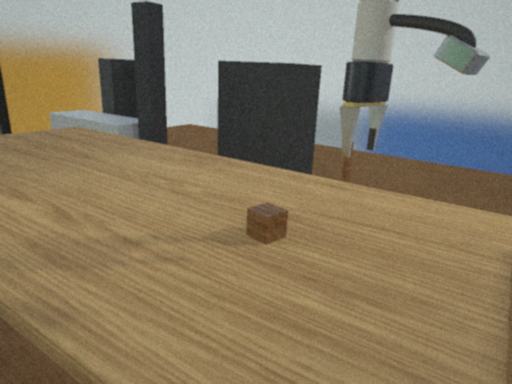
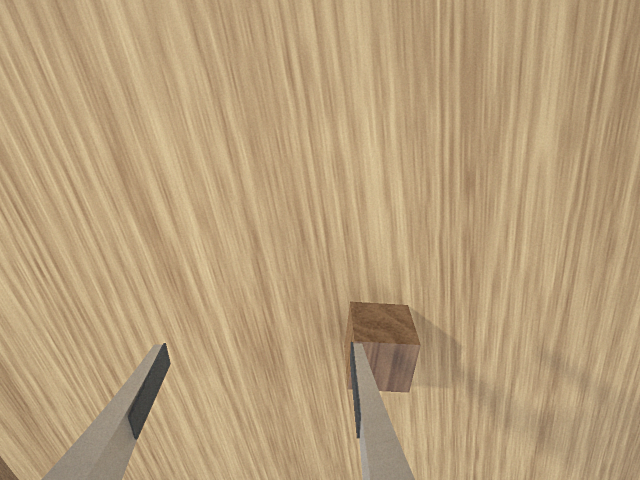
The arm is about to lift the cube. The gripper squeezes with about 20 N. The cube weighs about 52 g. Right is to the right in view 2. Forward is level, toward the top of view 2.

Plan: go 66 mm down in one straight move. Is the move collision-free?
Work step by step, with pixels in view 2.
Path of the gripper's tip: (259, 352) to (276, 260)
Height above the table: 141 mm to 75 mm
Nothing is in the way.
Answer: Yes.
